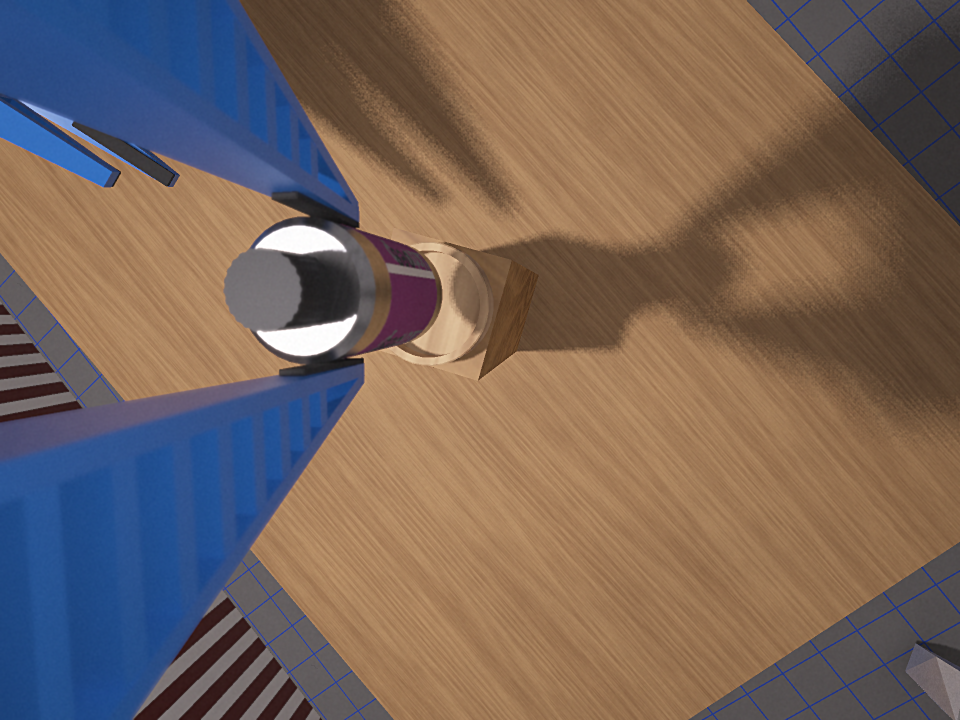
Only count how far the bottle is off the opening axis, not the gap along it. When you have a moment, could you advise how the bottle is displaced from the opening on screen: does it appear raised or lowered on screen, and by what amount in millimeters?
Raised, 2.9 mm
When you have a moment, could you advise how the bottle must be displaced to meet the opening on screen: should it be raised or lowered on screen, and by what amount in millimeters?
Lowered, 2.9 mm
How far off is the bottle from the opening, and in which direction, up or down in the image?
2.9 mm up
